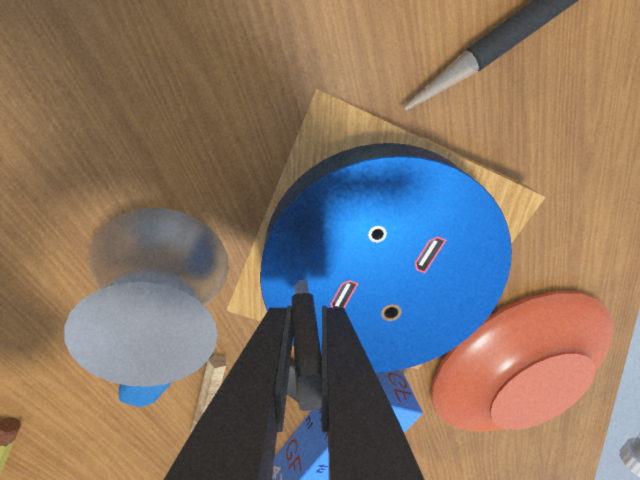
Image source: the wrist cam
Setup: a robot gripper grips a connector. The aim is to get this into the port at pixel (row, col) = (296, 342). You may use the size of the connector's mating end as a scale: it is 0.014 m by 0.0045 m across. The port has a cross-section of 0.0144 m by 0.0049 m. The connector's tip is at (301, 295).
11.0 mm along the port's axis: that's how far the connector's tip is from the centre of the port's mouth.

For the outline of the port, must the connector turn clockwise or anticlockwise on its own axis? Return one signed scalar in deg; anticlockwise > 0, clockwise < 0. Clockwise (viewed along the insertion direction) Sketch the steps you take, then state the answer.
Across its tip, its midline runs from (295, 296) to (307, 295)
Matched to the port, that would run from (295, 294) to (307, 297)
So it's rolled about 24° anticlockwise
=> -24

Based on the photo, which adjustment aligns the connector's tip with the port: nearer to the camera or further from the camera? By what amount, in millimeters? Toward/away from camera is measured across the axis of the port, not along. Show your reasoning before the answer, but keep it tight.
Tip at (301, 295), port at (342, 296)
Gap along the axis ≈ 11.0 mm
Pushed straight in, it lands at (301, 279)
Its miss has a component of 21.1 px nearer to the camera
Scale that way ≈ 2.13 px/mm
Offset = 21.1 / 2.13 = 9.9 mm
=> further, 9.9 mm

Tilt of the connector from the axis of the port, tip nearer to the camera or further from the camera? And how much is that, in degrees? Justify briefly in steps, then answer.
If it were straight, the connector would be seen about 35° from end-on
It's seen about 36° from end-on
Its tail end leans 36 - 35 = 1° further from the camera, so its tip points nearer to the camera
=> nearer, 1°

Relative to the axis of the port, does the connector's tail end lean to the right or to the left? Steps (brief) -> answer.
Tip at (301, 295)
30 mm back along its center line: (306, 357)
If it were straight, that would be at (302, 355)
The difference has a component of 4.4 px to the right
At about 3.44 px/mm, that's 4.4 / 3.44 = 1.3 mm
Its tail end leans asin(1.3 / 30) = 2° that way, so its tip points to the left
=> right

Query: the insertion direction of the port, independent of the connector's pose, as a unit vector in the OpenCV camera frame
[-0.06, -0.47, 0.88]

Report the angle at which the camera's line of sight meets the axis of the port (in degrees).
36°

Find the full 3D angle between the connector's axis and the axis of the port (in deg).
3°

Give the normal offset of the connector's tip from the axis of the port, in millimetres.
18.4 mm
